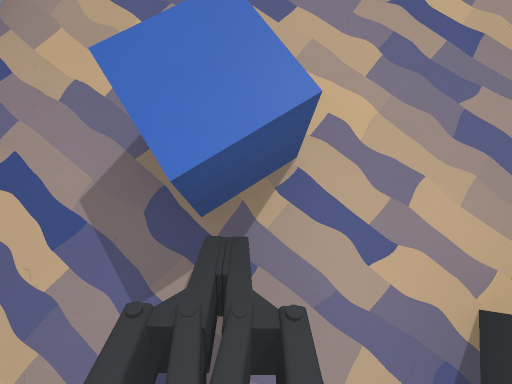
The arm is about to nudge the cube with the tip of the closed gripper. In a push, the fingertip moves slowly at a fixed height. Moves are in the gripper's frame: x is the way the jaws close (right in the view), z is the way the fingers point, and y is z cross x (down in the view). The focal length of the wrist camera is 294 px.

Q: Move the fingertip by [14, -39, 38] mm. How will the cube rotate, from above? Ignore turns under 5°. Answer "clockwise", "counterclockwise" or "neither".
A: counterclockwise

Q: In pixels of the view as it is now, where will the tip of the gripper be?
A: [262, 138]

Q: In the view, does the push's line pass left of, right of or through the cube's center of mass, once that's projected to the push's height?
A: Right of it
